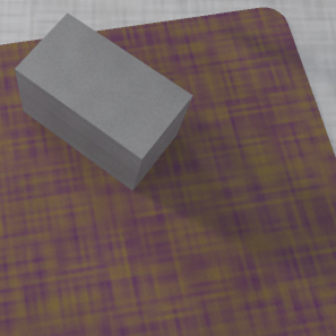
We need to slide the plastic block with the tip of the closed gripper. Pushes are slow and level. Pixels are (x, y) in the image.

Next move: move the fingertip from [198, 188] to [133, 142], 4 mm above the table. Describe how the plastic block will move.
It slides along with almost no turn.
